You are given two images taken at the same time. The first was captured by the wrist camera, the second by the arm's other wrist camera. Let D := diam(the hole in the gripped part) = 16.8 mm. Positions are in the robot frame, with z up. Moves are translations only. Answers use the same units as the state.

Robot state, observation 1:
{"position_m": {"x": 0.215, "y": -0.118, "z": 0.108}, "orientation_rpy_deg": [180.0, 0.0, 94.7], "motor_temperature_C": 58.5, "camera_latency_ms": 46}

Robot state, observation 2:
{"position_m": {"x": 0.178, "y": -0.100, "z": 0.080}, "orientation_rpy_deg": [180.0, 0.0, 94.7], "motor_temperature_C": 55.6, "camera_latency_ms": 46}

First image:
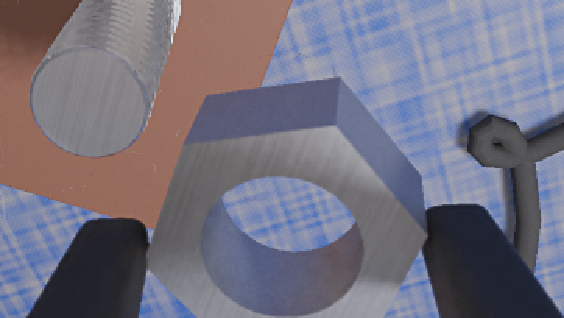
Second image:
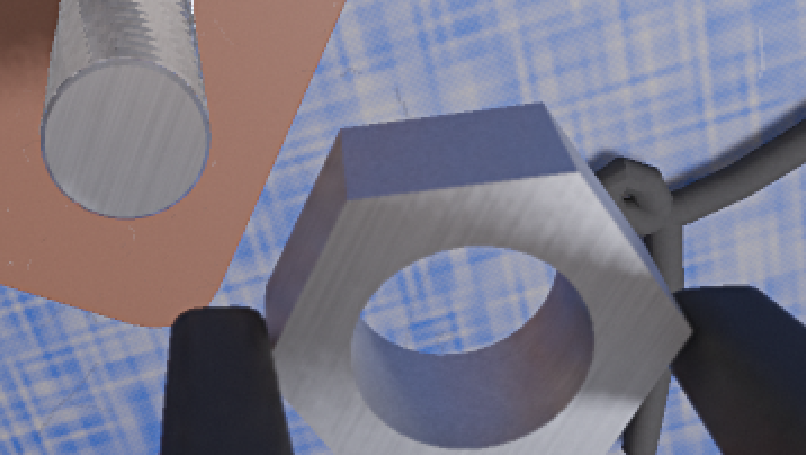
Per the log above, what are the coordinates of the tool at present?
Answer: {"x": 0.178, "y": -0.100, "z": 0.080}

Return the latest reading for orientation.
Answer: [180.0, 0.0, 94.7]

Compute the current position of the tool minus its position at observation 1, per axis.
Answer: {"x": -0.037, "y": 0.018, "z": -0.028}
